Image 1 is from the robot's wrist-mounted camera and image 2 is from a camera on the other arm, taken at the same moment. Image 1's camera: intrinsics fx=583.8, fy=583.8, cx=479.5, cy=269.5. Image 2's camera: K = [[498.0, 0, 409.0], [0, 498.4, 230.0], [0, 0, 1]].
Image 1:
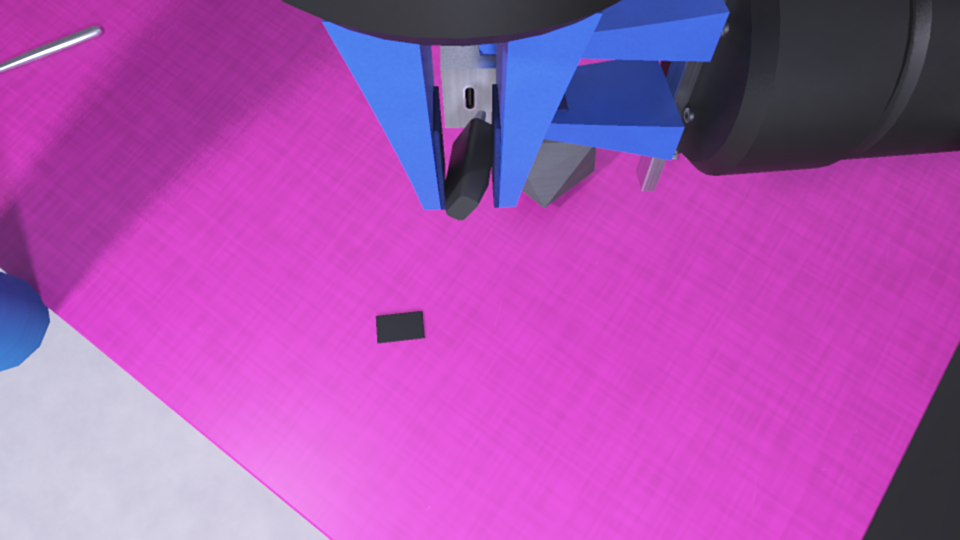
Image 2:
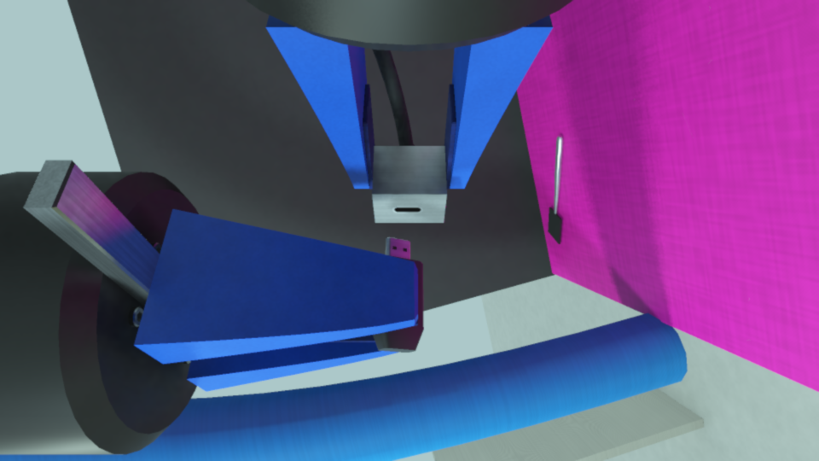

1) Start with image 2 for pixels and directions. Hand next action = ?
Tilt the held plug's back end 9° towards the camera, pivoting on its tip. Twist it 30° counterclockwise, as seen from its back end. Shift the held plug 3.0 mm right and 1.8 mm away from the camera. Then guide it straight in.
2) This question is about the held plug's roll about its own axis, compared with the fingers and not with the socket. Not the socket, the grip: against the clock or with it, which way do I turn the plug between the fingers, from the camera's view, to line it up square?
against
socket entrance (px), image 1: (469,98)
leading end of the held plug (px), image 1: (477,119)
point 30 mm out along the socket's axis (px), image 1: (472,171)
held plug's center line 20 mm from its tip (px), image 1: (468,170)
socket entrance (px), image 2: (407,209)
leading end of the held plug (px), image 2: (398,239)
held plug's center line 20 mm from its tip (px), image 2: (397,303)
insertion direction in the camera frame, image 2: [0.00, -0.86, 0.51]
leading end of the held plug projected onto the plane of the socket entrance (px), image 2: (398,206)
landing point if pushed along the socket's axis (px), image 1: (475,90)
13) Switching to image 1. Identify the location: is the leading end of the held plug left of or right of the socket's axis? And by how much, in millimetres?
1.9 mm right
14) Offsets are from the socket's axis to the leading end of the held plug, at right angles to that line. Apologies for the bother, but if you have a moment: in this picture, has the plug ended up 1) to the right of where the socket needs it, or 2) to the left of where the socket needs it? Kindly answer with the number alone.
1
